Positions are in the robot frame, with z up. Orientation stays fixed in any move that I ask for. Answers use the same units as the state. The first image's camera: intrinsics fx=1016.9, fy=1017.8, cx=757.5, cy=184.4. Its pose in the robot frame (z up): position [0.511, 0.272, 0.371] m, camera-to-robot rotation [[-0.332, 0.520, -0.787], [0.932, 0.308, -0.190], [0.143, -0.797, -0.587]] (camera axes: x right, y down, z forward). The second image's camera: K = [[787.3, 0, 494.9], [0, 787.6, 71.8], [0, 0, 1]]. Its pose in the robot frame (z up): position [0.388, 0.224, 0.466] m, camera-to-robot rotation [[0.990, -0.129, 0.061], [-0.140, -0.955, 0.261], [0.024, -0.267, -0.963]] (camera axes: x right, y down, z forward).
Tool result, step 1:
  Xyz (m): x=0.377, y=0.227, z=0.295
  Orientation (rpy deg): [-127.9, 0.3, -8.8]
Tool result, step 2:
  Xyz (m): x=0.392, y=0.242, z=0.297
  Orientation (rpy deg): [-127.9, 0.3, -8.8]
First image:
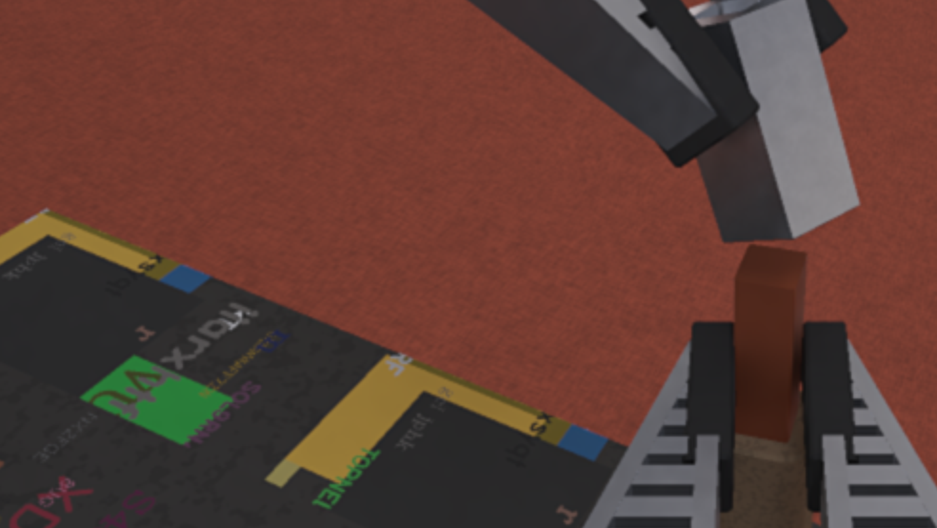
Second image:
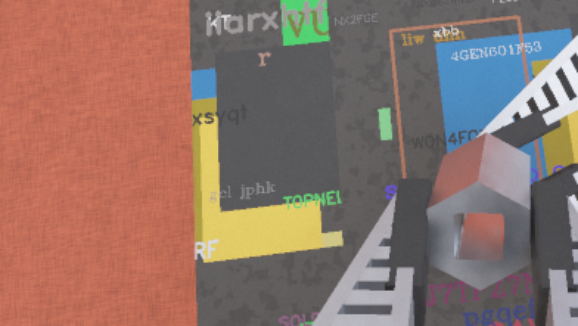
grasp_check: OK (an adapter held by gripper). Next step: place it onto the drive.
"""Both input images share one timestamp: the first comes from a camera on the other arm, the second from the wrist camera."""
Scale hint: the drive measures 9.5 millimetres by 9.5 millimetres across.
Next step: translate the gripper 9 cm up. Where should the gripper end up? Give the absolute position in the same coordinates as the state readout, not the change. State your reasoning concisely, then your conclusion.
Now at x=0.392, y=0.242, z=0.297
Move by x=0.000, y=0.000, z=0.090
x: 0.392 + 0.000 = 0.392
y: 0.242 + 0.000 = 0.242
z: 0.297 + 0.090 = 0.387
So: x=0.392, y=0.242, z=0.387
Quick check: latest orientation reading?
[-127.9, 0.3, -8.8]
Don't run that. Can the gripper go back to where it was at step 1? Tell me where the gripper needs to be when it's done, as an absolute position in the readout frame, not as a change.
x=0.377, y=0.227, z=0.295
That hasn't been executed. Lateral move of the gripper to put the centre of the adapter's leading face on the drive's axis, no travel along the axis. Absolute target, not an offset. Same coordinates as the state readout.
x=0.392, y=0.240, z=0.297
